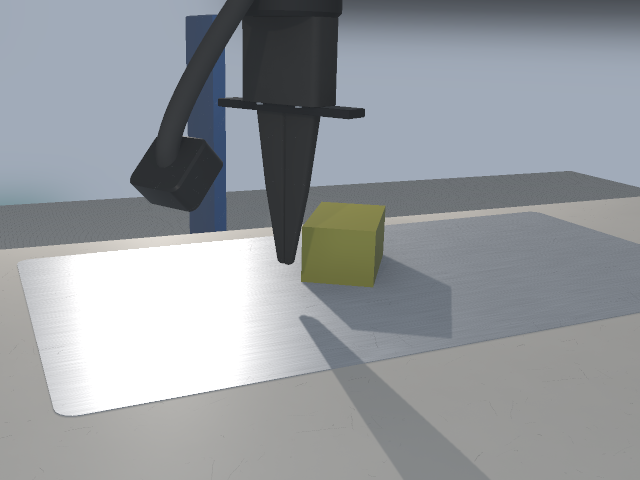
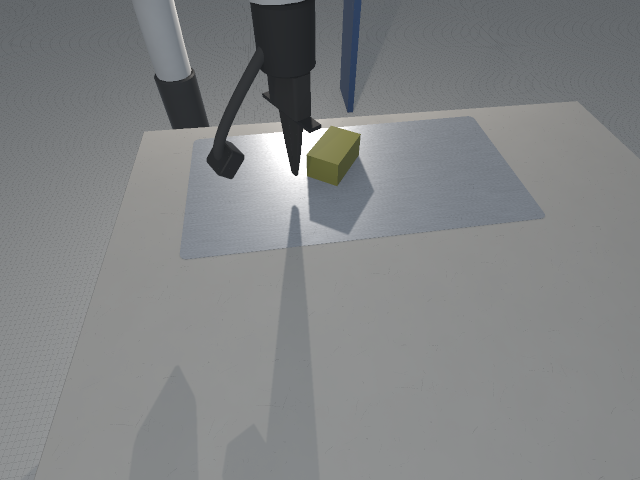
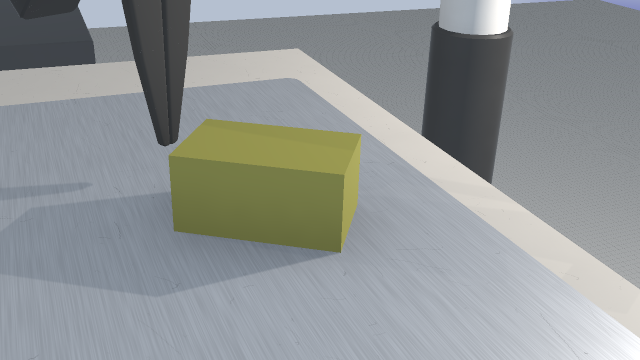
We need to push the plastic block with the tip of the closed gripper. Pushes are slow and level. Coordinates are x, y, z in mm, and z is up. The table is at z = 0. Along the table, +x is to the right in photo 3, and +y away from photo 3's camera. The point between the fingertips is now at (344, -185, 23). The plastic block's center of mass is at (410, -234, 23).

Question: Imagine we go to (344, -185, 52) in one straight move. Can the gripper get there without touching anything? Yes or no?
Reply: Yes
